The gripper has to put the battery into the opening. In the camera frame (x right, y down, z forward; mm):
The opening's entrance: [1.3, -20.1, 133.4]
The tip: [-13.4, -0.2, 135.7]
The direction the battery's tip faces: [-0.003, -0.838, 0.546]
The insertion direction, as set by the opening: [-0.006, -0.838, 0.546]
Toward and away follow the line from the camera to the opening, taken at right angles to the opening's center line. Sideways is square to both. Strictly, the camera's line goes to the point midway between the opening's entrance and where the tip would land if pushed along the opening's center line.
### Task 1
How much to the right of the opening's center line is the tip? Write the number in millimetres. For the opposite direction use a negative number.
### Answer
-14.1

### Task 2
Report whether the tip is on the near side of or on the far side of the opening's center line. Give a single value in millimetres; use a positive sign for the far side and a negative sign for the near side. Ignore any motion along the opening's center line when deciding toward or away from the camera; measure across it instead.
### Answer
13.5

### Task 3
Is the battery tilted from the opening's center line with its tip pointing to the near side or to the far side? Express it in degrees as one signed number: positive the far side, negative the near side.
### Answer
0
